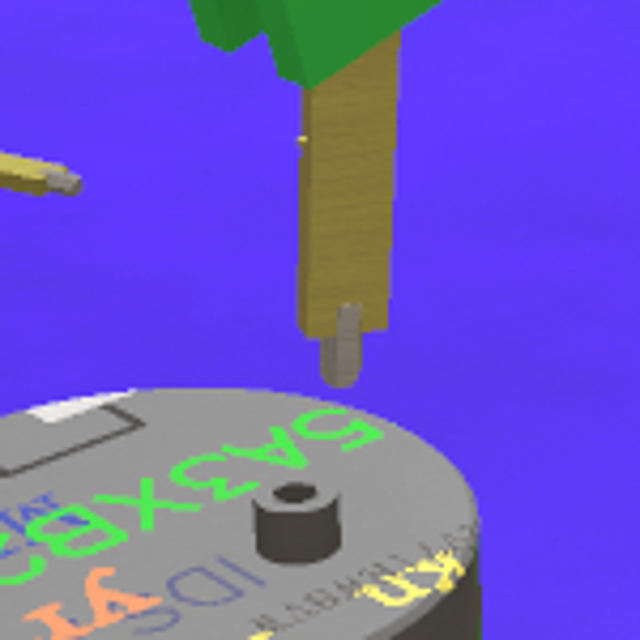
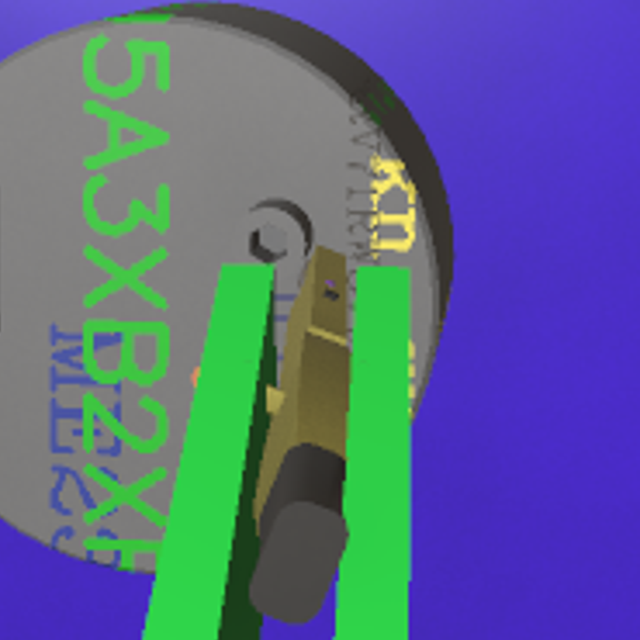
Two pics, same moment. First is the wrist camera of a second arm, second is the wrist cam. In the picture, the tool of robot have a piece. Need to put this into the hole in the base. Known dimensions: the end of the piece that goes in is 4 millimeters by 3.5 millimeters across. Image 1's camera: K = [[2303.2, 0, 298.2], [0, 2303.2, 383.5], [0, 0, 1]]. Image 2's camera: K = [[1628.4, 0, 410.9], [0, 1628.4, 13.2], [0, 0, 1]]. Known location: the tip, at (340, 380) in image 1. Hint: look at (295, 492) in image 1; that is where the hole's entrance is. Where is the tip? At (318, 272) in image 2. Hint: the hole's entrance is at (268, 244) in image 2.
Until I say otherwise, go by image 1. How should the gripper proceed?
Tilt the piece's rear end 4° to the left and 6° away from the viewer, pivoting on its tip. Turn it 21° anticlockwise, as seen from its rear end. Shift the piece 5 mm to the left and 6 mm away from the viewer. Then slide it straight in.
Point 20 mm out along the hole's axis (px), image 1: (282, 300)
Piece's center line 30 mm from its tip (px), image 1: (350, 74)
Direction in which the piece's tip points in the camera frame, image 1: [-0.02, 0.86, 0.50]
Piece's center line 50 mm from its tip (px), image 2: (307, 430)
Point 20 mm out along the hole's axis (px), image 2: (233, 285)
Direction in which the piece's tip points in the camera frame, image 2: [-0.04, -0.07, 1.00]
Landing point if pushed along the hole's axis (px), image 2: (336, 244)
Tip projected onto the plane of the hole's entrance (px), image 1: (348, 518)
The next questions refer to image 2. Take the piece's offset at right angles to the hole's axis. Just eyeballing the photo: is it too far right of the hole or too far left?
It's too far right.
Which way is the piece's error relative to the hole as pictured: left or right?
Right
